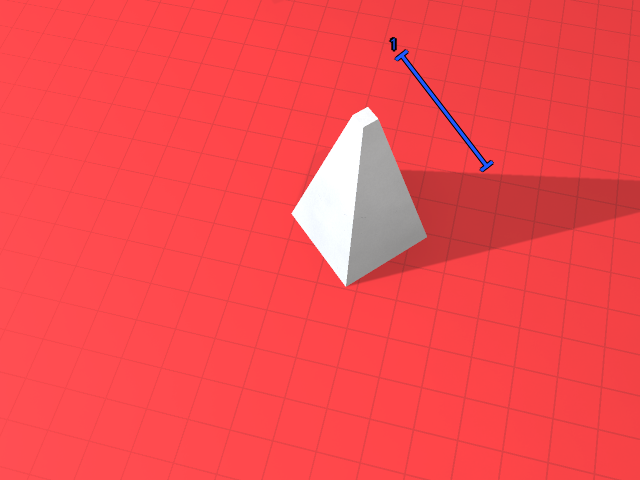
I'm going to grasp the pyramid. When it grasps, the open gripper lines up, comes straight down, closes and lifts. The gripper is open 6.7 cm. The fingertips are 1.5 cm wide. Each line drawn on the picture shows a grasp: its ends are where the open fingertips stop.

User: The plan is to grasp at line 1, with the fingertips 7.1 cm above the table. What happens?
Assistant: The fingers miss it, and close on air.
